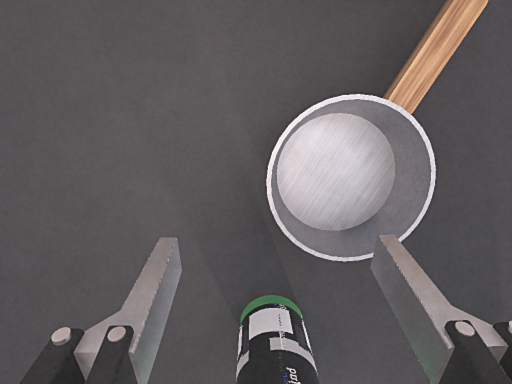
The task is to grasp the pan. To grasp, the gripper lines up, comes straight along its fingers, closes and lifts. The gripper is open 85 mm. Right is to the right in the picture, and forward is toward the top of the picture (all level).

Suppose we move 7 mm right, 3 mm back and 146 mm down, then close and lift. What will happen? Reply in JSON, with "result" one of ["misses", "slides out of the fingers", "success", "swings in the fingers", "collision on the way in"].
{"result": "swings in the fingers"}

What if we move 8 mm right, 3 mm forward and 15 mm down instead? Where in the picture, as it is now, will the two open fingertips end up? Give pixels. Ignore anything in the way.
(203, 234) and (378, 232)
